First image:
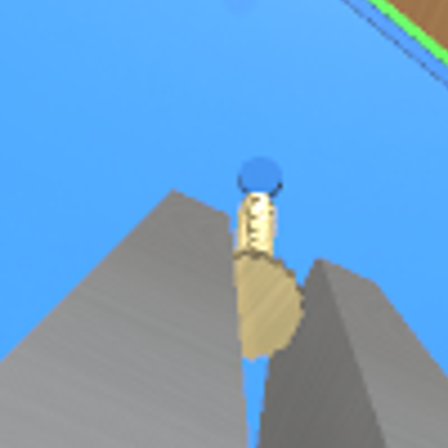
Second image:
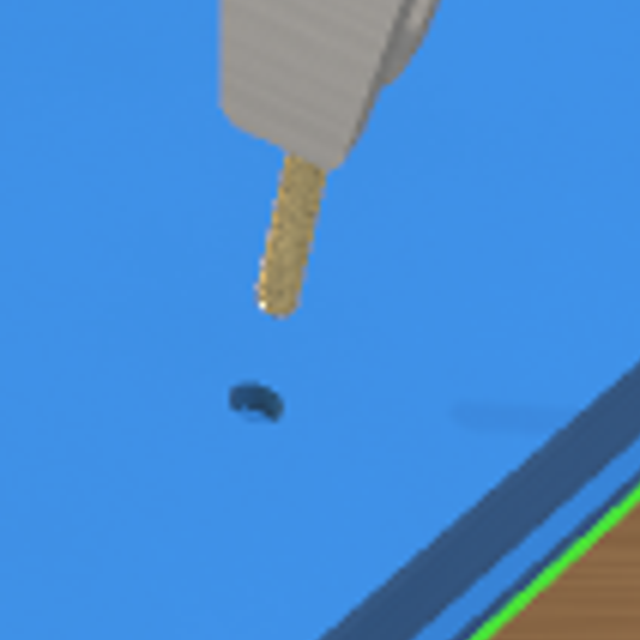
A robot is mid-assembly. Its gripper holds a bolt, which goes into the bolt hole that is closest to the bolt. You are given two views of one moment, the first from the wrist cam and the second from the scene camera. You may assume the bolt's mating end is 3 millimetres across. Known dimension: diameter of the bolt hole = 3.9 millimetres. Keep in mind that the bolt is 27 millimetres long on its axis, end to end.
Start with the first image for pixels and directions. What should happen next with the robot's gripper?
It's lined up and straight, so slide it straight in.
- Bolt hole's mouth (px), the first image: (260, 179)
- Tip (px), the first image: (257, 209)
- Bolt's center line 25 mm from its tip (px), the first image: (249, 300)
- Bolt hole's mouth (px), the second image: (256, 403)
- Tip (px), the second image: (275, 303)
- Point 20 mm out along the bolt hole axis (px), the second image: (299, 206)
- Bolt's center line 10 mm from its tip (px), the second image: (298, 201)
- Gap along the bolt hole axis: 10.3 mm
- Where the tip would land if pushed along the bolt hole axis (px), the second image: (253, 402)
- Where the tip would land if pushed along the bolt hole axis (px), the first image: (259, 180)

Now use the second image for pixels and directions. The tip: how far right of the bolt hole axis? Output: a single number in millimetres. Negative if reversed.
-0.2

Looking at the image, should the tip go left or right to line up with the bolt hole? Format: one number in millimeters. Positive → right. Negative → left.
0.2
